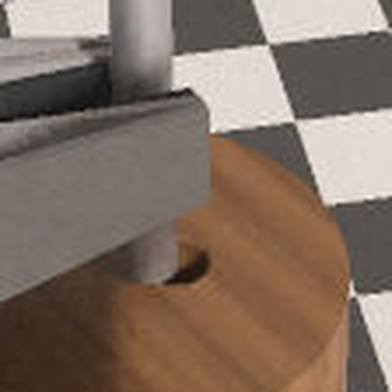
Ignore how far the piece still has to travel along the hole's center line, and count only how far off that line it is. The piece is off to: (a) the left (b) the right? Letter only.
a
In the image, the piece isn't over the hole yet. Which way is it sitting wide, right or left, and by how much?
Left, 3 mm
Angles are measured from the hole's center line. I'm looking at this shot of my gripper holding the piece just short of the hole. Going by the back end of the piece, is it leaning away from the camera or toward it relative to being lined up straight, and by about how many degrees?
Away from the camera, 7°
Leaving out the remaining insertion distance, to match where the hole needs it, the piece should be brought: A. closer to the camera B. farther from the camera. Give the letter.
B
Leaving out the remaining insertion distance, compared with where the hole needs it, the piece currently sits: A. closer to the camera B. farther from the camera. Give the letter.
A
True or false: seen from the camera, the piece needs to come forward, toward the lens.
False
